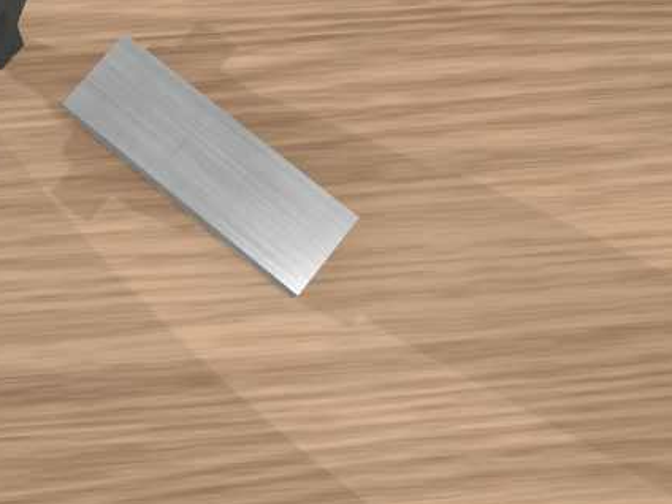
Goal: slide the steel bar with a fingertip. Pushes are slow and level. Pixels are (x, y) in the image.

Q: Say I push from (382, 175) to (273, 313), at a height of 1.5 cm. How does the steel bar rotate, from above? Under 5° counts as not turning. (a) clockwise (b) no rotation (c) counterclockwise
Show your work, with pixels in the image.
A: In the image, it goes mostly down.
The center of mass is at (207, 164).
The push's line passes right of the center of mass.
Pushing down, right of the center of mass, turns it clockwise.
Answer: a
